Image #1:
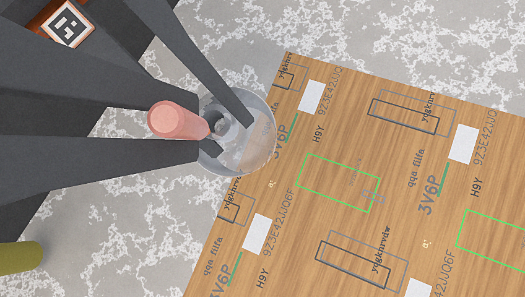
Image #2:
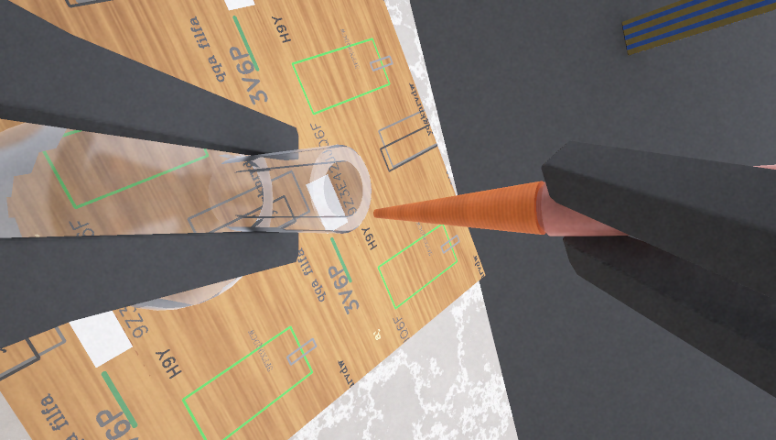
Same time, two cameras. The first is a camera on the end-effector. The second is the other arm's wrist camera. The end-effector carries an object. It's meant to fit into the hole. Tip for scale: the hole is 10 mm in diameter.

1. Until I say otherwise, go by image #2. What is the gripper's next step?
Swing the object's back end 5° toward the viewer, pivoting on its leading end. Move the object 4.4 mm toward the top of the picture and 2.7 mm toward the viewer. Then guide it straight in.
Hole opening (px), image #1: (213, 121)
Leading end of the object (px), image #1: (208, 132)
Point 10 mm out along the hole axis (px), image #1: (208, 118)
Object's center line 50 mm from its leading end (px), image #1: (184, 124)
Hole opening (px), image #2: (344, 189)
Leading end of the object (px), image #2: (375, 213)
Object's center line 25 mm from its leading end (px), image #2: (516, 208)
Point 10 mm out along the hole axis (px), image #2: (389, 186)
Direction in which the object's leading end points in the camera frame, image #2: [-0.83, 0.02, 0.56]
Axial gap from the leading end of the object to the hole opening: 4.8 mm
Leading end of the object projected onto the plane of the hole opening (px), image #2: (355, 213)
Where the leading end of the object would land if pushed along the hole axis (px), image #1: (211, 132)
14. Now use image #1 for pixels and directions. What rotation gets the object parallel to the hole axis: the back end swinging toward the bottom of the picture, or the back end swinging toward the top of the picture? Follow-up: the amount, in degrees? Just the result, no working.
Up, 2°
